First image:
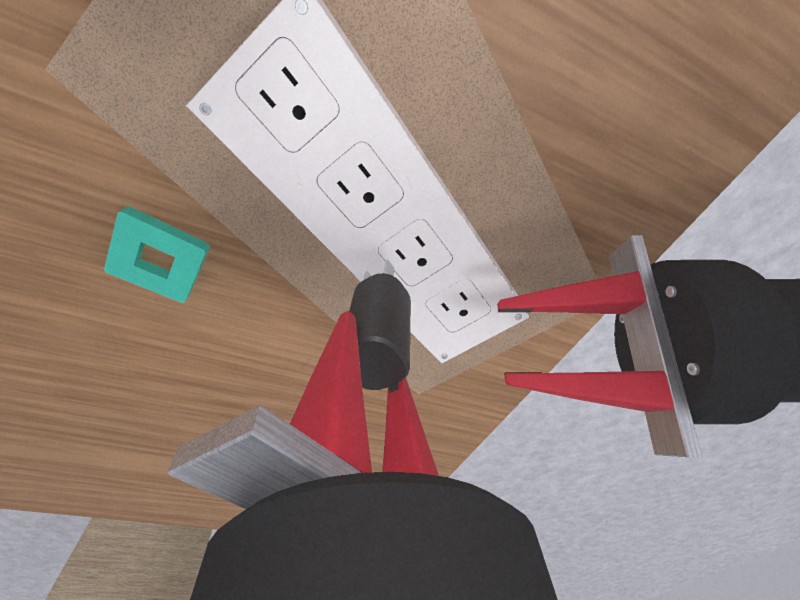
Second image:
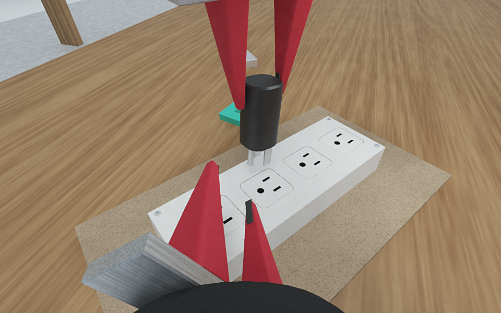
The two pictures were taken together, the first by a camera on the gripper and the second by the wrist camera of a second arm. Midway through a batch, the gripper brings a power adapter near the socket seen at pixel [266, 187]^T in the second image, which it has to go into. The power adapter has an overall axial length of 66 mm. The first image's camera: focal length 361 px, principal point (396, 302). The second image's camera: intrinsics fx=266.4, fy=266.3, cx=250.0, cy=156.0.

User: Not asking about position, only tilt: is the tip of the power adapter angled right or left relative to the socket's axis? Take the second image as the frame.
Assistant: left

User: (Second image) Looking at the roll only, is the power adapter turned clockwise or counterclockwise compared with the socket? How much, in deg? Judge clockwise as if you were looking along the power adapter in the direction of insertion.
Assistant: clockwise, 4°

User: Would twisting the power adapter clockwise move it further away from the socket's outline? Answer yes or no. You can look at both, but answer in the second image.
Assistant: Yes

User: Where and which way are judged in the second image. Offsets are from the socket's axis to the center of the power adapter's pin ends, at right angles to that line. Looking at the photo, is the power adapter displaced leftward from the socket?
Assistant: Yes

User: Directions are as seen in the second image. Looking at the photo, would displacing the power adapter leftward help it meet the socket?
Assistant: No

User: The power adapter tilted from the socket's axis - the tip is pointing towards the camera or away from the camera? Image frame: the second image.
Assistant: towards

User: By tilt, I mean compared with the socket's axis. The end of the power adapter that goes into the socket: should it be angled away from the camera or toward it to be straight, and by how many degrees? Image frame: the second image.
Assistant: Away from the camera, 6°

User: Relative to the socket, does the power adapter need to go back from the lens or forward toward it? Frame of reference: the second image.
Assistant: Forward toward the lens, 16.1 mm.

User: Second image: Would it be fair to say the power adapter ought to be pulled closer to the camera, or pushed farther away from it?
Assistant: pulled
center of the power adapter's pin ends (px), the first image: (385, 277)
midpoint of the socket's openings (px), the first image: (415, 254)
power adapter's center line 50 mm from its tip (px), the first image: (376, 339)
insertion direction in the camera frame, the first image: [-0.06, -0.61, 0.79]
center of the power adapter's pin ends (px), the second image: (256, 162)
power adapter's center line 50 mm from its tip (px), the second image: (260, 103)
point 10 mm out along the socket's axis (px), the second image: (266, 177)
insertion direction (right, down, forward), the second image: [0.01, 0.75, 0.66]
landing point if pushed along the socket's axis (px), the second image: (256, 171)
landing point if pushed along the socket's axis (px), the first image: (384, 266)

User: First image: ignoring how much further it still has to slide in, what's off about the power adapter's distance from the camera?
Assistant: it's too far

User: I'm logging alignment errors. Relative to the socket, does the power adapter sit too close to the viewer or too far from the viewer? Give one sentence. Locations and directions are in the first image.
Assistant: It sits too far from the viewer.
